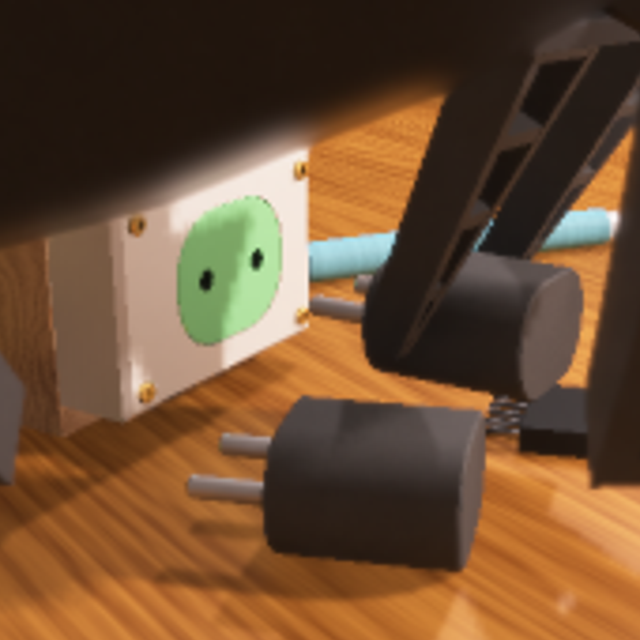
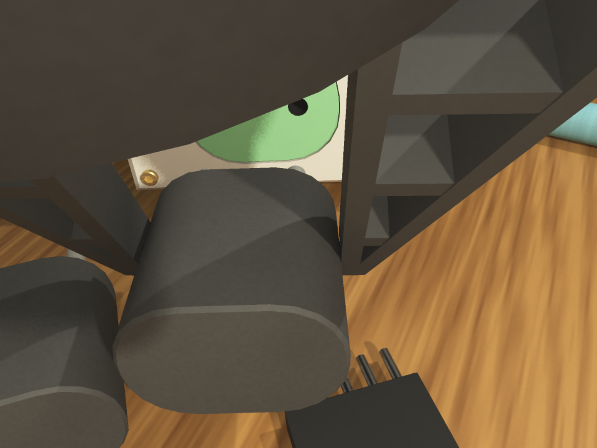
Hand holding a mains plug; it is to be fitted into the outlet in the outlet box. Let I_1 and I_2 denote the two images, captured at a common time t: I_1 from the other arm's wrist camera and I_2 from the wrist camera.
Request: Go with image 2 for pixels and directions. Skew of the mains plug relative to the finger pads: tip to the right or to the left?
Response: left

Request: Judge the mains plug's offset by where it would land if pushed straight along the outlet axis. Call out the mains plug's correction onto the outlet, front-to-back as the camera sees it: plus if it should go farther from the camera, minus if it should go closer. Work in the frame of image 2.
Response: -1 mm

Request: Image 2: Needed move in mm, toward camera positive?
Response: 1 mm

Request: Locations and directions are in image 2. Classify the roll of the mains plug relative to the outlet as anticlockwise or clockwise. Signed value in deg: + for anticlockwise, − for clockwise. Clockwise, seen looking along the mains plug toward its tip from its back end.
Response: -2

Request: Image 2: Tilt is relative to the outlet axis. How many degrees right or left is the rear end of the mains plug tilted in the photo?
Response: 2° right.

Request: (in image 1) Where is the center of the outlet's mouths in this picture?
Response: (232, 270)

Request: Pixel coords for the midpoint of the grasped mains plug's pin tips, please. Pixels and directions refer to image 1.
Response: (335, 294)

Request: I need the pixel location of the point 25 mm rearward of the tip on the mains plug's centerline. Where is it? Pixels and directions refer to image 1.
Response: (439, 313)

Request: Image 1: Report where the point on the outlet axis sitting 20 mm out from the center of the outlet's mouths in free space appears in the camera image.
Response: (305, 283)

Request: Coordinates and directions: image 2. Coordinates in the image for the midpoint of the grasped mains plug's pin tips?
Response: (251, 174)

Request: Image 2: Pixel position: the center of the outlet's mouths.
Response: (260, 108)

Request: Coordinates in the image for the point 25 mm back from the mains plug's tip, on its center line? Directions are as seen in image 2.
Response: (243, 250)

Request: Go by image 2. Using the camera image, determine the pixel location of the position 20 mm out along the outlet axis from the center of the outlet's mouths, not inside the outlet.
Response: (253, 149)

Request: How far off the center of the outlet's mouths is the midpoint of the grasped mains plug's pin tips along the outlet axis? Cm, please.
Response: 2.8 cm

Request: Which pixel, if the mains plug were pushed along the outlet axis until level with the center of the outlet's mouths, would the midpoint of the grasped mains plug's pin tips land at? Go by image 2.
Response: (260, 113)

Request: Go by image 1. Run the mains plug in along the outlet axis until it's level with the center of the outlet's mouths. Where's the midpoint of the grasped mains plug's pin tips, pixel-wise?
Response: (232, 275)

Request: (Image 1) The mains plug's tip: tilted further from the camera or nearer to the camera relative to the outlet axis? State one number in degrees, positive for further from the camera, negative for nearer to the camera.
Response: -2

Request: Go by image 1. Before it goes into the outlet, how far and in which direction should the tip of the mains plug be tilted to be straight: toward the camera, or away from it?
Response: 2° away from the camera

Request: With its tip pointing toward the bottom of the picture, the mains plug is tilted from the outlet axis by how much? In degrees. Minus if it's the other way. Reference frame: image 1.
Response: 0
